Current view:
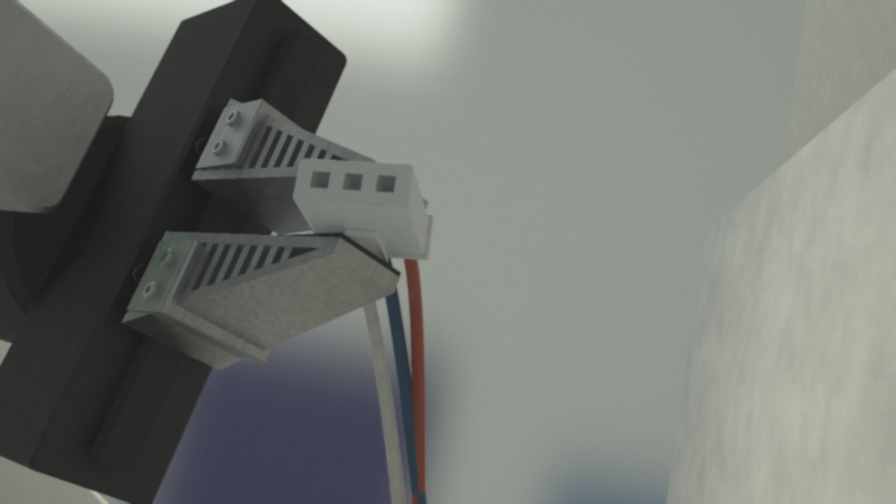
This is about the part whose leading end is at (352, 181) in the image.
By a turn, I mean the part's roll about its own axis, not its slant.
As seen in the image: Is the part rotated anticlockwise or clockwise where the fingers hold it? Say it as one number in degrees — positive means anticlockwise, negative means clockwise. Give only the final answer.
12
